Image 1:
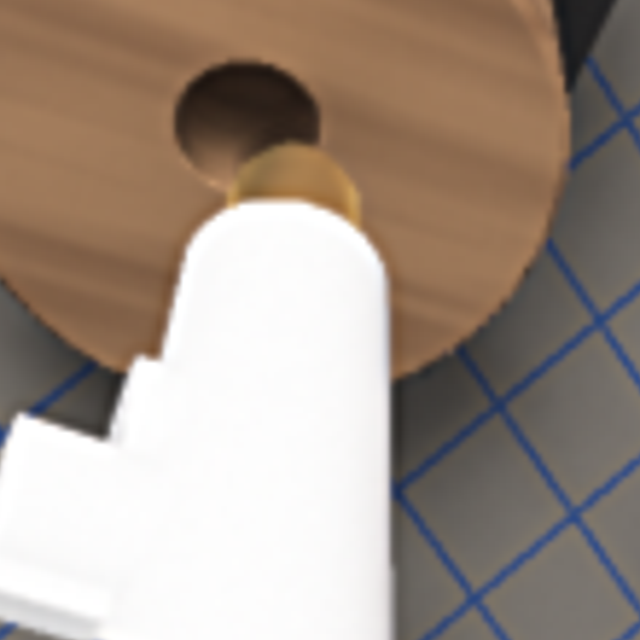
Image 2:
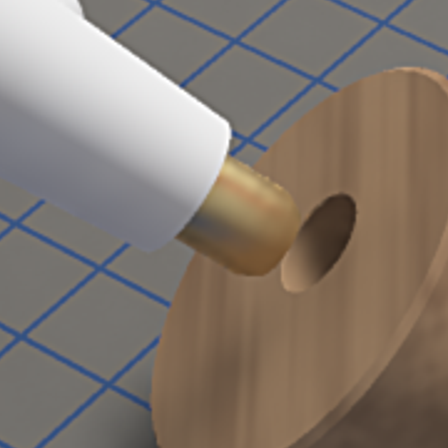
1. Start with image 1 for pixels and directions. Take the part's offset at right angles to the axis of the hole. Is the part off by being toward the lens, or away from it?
Away from the lens, 1.1 mm.

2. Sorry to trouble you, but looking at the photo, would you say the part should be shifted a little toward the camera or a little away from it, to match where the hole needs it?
toward

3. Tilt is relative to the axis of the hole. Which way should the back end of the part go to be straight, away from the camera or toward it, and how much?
Toward the camera, 3 degrees.

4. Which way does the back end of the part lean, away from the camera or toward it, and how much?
Away from the camera, 3 degrees.

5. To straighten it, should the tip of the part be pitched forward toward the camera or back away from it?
The tip should be pitched back away from the camera.

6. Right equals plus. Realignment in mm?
-3.1 mm

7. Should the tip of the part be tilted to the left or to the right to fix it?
The tip should be tilted to the left.

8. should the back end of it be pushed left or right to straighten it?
right
